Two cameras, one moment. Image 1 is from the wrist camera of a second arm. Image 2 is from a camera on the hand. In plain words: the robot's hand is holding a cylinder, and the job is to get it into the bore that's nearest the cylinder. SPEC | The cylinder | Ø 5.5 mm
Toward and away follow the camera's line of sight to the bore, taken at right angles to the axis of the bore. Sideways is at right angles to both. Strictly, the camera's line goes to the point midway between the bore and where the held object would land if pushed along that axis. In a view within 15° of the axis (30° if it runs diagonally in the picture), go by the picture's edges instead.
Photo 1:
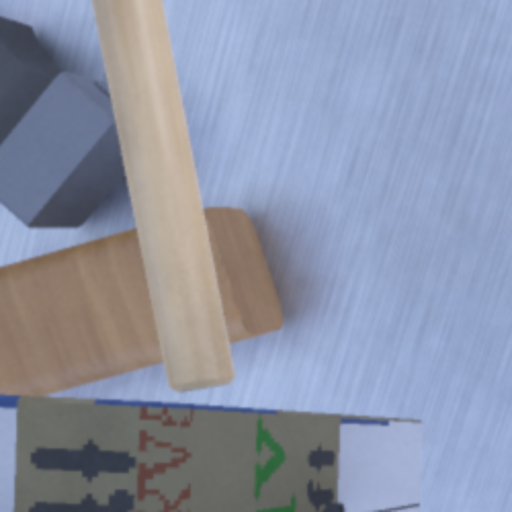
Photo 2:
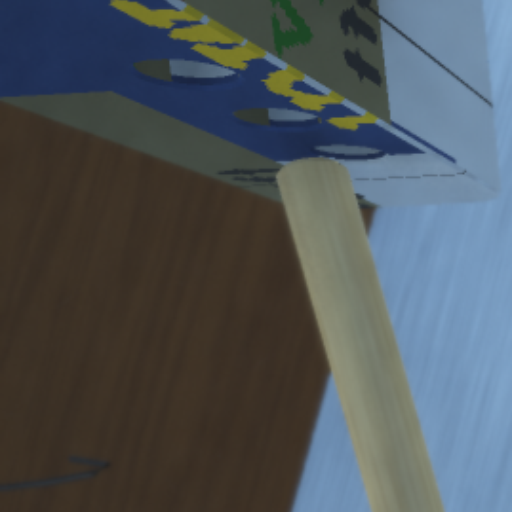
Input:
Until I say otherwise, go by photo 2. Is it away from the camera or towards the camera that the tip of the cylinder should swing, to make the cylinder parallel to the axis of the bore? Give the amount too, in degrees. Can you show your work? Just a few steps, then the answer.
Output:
If it were straight, the cylinder would be seen about 77° from end-on
It's seen about 68° from end-on
Its back end leans 77 - 68 = 9° towards the camera, so its tip points away from the camera
Answer: 9 deg towards

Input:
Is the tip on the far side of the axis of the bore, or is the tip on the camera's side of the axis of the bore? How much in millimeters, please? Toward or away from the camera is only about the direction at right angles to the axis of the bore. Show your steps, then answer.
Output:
Photo 2: tip at (311, 168), bore at (348, 155)
Photo 1: tip at (203, 388), bore at (201, 408)
Let g be the gap along the axis, d the offset away from photo 2's camera, and s the offset to the right in photo 2
s ≈ -3.0 mm
In photo 2 it looks 1.2 mm out along the axis: 0.97 g + 0.23 d = 1.2
In photo 1 it looks 0.2 mm across the axis (right is positive): 0.78 d - 0.63 s = 0.2
Solving: g = 1.8 mm, d = -2.2 mm
Answer: 2.2 mm to the camera's side
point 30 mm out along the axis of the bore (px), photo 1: (213, 68)
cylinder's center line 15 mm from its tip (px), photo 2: (360, 343)
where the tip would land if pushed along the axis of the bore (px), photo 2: (308, 146)
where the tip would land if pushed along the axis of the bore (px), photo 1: (203, 408)
